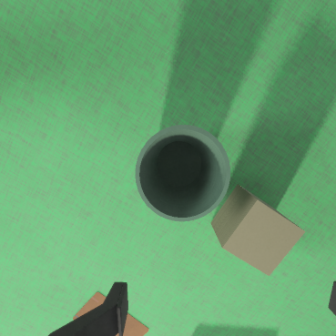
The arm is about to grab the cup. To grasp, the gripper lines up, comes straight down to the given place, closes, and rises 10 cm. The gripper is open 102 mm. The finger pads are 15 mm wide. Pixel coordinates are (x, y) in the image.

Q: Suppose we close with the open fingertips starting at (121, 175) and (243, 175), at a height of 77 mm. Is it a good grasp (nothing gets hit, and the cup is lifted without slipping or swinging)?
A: Yes.
